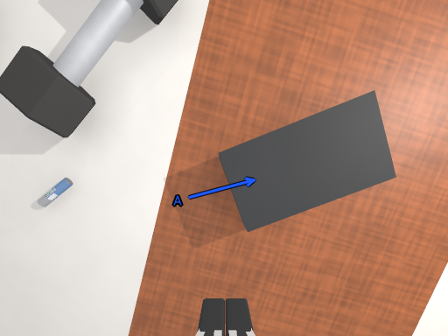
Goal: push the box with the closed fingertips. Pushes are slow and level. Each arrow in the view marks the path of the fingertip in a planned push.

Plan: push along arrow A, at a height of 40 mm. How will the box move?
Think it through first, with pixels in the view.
The push goes from (189, 197) to (253, 180).
In the view, it goes mostly right.
The center of mass is at (299, 167). Projected to the push's height, it's at (304, 165).
The push's line passes through the center of mass.
Pushing right, through the center of mass, slides it with almost no turn.
Answer: It slides along with almost no turn.
